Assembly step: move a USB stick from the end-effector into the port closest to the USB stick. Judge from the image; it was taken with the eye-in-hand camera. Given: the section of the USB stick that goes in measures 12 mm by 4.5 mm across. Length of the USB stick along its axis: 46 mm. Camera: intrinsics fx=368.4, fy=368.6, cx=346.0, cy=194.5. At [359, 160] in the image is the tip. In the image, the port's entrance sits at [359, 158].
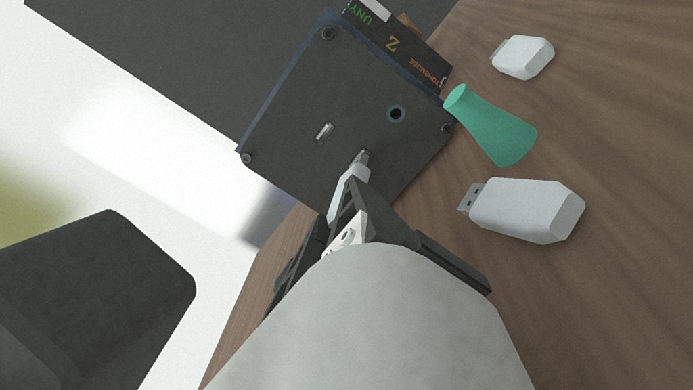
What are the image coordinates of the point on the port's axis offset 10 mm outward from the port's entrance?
[359, 165]
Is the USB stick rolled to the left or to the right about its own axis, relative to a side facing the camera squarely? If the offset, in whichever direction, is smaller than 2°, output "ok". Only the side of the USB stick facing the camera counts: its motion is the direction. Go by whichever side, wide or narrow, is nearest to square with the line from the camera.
right
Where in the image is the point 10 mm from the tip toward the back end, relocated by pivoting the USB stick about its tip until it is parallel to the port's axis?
[359, 167]
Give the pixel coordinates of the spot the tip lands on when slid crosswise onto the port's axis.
[359, 160]
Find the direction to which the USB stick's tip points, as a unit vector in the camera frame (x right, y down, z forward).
[0.21, -0.67, 0.72]
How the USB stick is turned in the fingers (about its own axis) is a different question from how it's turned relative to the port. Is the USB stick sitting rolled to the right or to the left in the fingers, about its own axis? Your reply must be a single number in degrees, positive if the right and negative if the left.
0
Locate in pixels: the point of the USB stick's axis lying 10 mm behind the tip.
[355, 172]
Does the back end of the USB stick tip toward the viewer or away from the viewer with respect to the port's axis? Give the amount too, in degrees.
away, 16°
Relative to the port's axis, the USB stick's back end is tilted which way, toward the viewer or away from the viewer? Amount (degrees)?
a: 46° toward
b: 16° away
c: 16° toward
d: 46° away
b
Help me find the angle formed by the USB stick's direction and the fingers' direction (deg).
20°
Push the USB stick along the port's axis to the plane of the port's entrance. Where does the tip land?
[359, 158]
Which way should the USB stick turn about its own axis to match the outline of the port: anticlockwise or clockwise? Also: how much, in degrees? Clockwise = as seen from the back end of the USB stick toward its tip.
0°
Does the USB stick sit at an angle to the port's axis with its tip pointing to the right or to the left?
right
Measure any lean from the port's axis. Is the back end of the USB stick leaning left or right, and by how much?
Left, 12°
